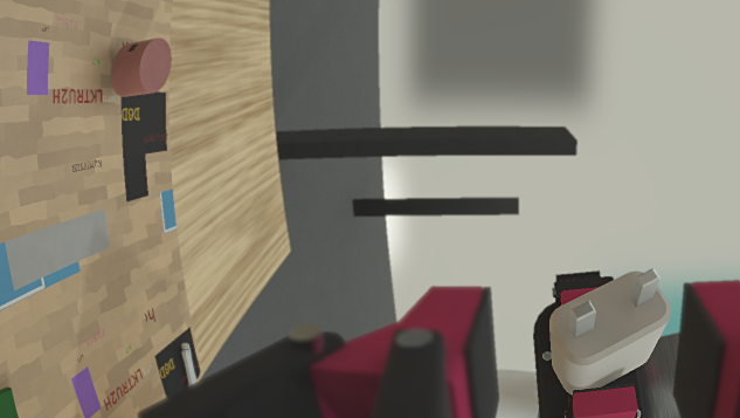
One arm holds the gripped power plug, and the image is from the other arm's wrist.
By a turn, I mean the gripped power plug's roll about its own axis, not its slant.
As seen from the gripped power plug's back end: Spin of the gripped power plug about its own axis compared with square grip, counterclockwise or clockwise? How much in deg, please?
Clockwise, 22.2°
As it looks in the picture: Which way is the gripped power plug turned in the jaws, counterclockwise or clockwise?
Counterclockwise
